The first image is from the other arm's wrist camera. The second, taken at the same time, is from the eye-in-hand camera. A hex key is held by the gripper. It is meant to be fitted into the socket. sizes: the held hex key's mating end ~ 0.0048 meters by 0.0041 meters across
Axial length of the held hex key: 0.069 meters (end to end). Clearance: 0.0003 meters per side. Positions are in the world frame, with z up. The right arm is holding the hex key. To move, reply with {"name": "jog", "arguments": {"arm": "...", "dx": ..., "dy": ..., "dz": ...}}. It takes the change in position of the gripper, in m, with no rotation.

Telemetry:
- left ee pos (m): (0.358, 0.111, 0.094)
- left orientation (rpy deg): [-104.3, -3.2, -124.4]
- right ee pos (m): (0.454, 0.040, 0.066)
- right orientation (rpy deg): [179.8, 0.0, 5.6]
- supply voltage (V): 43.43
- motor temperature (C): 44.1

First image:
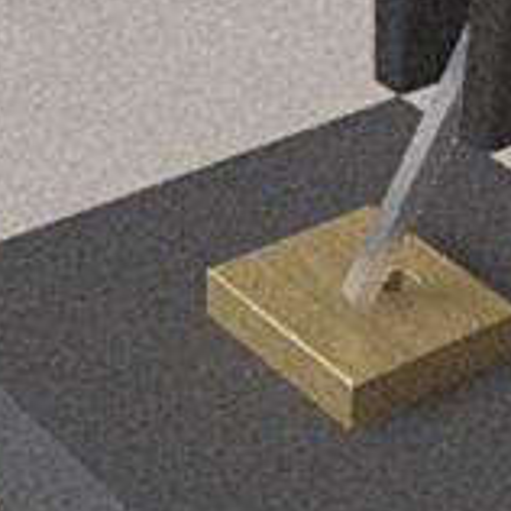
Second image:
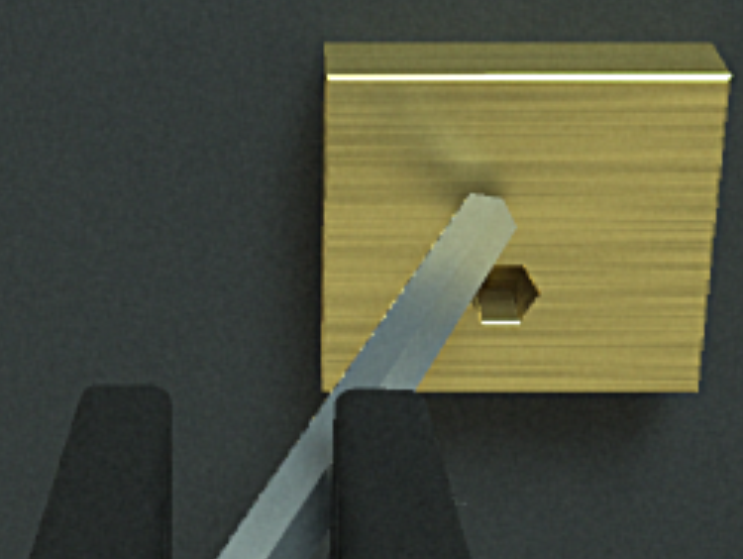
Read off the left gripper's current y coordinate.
0.111 m

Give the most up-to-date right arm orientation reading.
[179.8, 0.0, 5.6]

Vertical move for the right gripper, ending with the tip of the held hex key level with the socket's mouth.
{"name": "jog", "arguments": {"arm": "right", "dx": 0.000, "dy": 0.000, "dz": -0.002}}
